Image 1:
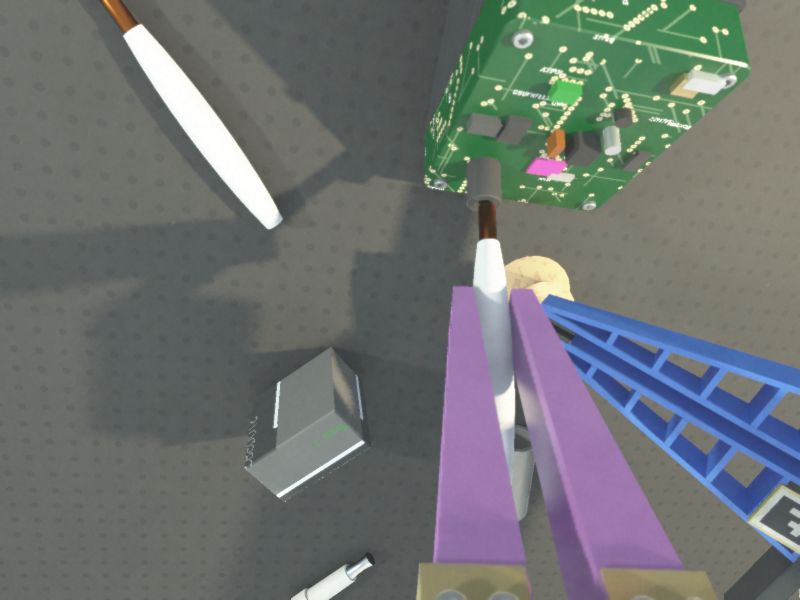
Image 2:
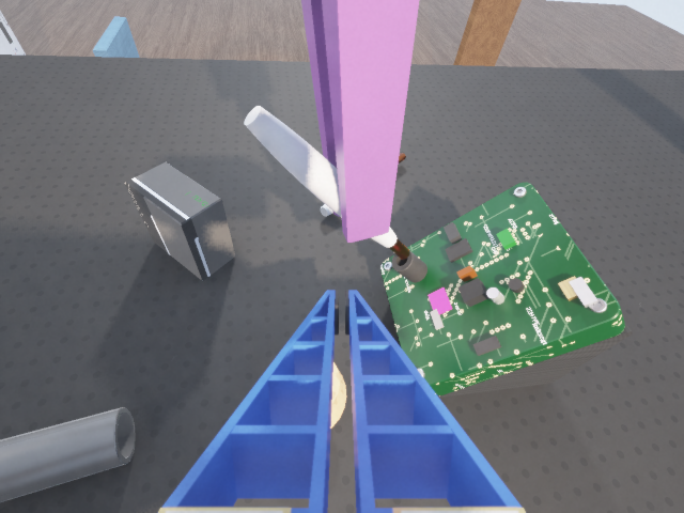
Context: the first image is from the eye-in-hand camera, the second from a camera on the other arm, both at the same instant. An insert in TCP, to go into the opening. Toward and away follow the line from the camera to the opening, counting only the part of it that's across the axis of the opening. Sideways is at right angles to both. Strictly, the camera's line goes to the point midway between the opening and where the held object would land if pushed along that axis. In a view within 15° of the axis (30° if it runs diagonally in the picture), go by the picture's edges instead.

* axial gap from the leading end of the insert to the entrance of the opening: 2 mm
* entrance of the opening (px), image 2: (401, 259)
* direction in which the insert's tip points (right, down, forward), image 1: [0.02, -0.93, 0.37]
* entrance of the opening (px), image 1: (484, 204)
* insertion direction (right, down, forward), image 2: [0.62, 0.41, 0.67]
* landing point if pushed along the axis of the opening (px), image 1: (486, 199)
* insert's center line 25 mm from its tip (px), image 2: (374, 226)
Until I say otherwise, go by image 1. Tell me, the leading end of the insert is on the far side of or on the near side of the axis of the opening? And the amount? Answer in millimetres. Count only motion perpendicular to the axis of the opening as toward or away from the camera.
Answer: 3 mm to the near side
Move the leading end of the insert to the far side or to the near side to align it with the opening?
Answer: far side
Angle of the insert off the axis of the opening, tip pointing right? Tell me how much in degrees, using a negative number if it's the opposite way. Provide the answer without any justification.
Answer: -1
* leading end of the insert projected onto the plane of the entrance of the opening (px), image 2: (407, 256)
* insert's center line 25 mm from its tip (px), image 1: (489, 278)
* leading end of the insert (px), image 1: (486, 206)
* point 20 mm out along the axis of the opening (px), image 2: (377, 240)
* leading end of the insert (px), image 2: (404, 253)
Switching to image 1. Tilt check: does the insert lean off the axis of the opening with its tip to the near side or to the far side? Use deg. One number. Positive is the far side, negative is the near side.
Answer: 2
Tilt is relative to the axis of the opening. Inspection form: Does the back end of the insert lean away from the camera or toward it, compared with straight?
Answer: The back end leans 2° toward the camera.
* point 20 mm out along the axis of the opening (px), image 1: (485, 261)
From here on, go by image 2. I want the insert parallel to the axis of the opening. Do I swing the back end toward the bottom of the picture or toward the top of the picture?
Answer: down
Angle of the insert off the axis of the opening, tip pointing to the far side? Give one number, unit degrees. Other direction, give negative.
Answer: 1
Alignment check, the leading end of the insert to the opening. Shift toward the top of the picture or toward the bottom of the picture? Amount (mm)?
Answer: 3 mm down
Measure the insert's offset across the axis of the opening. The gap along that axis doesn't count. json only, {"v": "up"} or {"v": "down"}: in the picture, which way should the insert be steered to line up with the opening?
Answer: {"v": "down"}
